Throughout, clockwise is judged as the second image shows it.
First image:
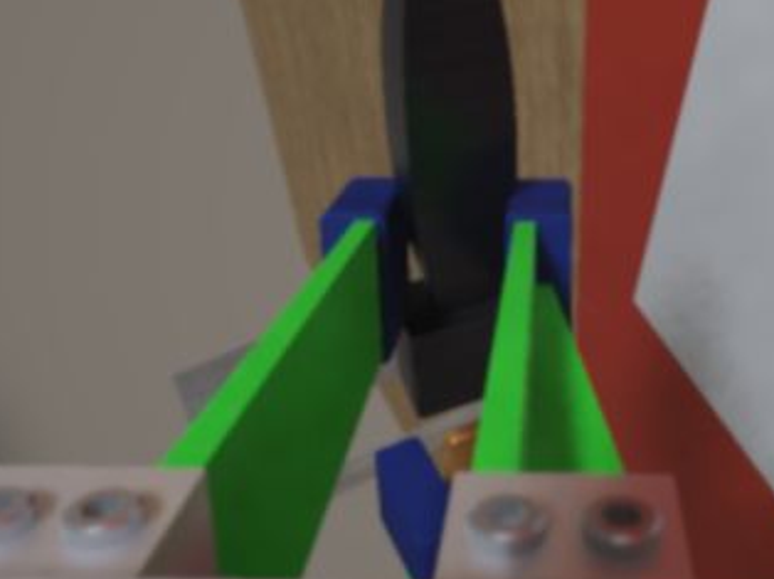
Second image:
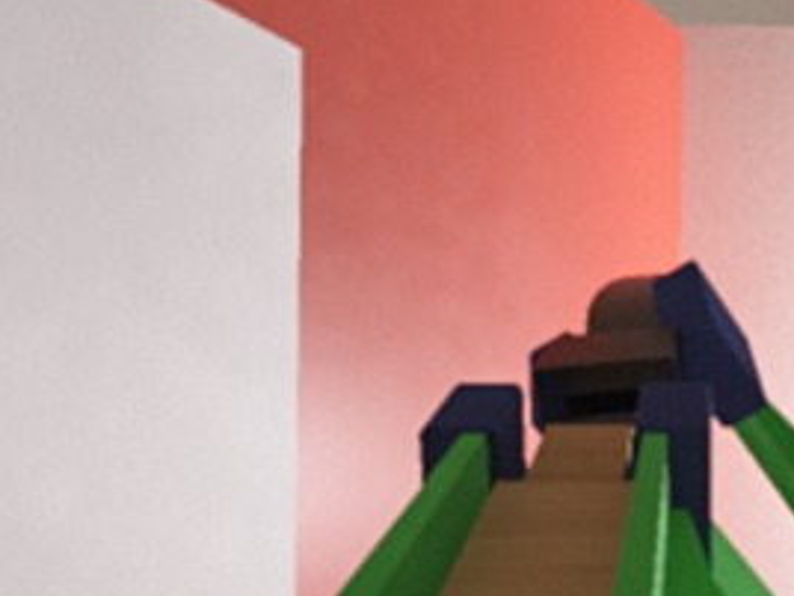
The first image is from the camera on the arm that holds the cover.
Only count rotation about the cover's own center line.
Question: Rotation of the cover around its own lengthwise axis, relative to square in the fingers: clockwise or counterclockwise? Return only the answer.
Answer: clockwise
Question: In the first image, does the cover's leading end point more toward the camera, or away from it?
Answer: away
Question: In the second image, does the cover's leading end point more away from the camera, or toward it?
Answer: toward
